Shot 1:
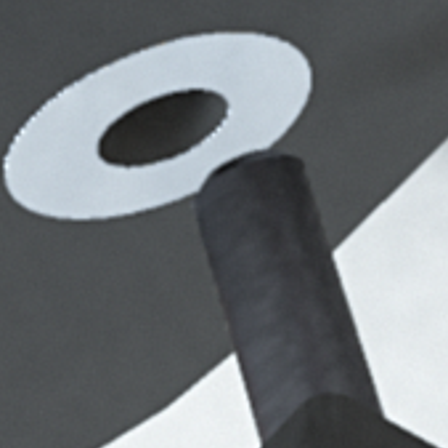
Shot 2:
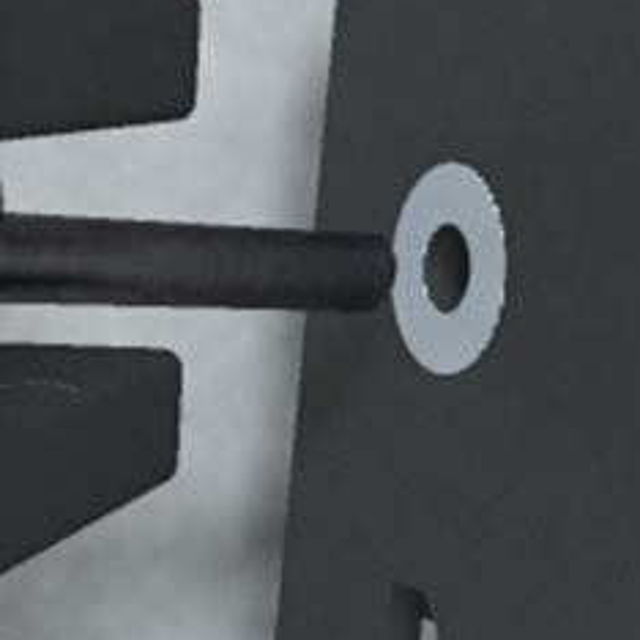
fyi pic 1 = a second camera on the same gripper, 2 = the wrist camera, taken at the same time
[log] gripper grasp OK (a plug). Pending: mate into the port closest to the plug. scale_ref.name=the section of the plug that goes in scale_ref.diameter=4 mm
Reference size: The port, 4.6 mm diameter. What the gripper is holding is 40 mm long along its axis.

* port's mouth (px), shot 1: [163, 127]
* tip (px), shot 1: [244, 168]
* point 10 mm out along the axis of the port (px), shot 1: [248, 397]
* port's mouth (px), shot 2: [447, 267]
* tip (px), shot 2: [383, 273]
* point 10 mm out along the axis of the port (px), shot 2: [239, 280]
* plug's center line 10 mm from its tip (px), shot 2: [168, 264]
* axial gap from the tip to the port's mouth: 1.9 mm
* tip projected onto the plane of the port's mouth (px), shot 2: [421, 271]
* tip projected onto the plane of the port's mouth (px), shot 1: [228, 121]
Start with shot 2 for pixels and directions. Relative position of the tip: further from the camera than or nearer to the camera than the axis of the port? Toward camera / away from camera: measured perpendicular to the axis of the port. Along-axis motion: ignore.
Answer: further
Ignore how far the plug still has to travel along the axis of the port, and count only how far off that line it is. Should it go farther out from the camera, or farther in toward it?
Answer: Farther in toward the camera, 2.5 mm.
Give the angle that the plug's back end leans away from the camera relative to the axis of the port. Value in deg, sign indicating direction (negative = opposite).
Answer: 2
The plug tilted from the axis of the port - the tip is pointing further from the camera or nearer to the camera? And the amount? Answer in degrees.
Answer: 2° nearer
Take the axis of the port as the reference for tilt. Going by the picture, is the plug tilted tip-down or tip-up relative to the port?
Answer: tip-down
